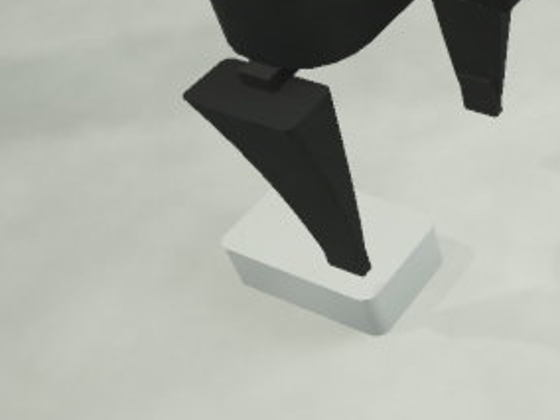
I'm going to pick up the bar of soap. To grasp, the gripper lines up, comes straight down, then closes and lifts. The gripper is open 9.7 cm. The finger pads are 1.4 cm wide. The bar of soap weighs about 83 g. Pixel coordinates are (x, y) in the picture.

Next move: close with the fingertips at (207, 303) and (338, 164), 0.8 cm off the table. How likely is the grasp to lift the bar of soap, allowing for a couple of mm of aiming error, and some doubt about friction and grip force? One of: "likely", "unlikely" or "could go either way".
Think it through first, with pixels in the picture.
Way in: clear.
The fingers overlap it by 1.6 cm from their tips.
Width at the pads: 5.3 cm
Once gripped, the pads press on it head-on.
Weight: about 83 g
Center of mass: (334, 250), 3.7 cm horizontally from the middle of where it's gripped
The pads can hold that.
Answer: likely
